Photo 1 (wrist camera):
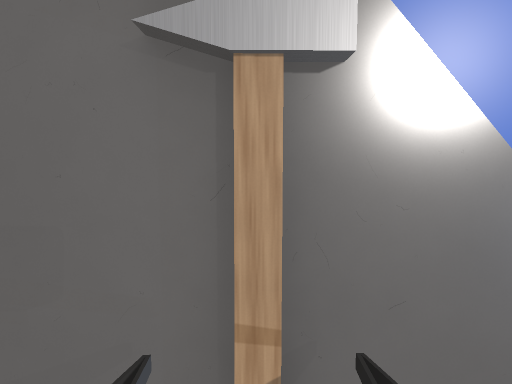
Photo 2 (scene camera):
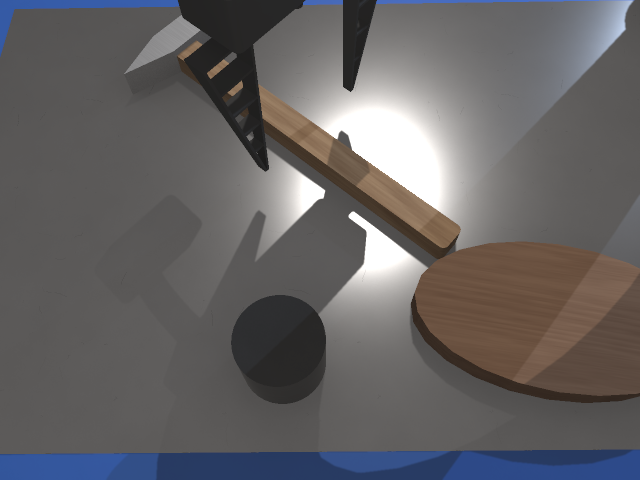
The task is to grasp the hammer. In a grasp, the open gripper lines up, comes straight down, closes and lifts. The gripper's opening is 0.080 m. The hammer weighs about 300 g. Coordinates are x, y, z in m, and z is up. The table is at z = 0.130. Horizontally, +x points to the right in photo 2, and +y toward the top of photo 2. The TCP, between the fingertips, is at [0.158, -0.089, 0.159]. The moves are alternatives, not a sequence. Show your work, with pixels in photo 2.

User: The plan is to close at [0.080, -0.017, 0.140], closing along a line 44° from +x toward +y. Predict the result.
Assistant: Open fingertips: [159, 94] and [244, 35]
Their height above the table: 0.010 m
Way in: clear.
The fingers overlap it by 0.007 m from their tips.
Width at the pads: 0.019 m
Once gripped, the pads press on it about 5° from head-on.
Weight: about 300 g
Center of mass: [199, 58], 0.006 m horizontally from the middle of where it's gripped
The pads can hold that.
Answer: It's held firmly, and lifts cleanly.

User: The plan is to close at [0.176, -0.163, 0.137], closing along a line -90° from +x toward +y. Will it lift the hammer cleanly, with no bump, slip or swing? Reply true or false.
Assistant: Open fingertips: [337, 303] and [336, 188]
Their height above the table: 0.007 m
Way in: a finger hits the hammer at [341, 175].
Answer: false
